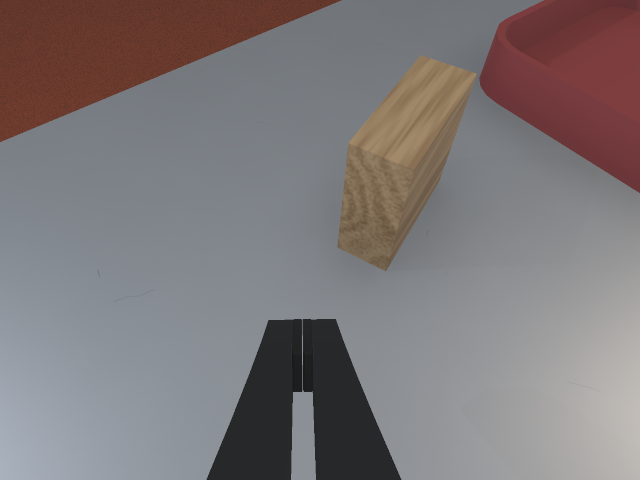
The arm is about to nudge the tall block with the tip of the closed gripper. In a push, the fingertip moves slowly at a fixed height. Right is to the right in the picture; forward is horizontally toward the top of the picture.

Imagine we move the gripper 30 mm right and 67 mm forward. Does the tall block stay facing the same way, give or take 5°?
Yes

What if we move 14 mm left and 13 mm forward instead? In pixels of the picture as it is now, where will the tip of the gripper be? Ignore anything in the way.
[254, 294]

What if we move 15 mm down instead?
[302, 357]

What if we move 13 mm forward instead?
[302, 294]
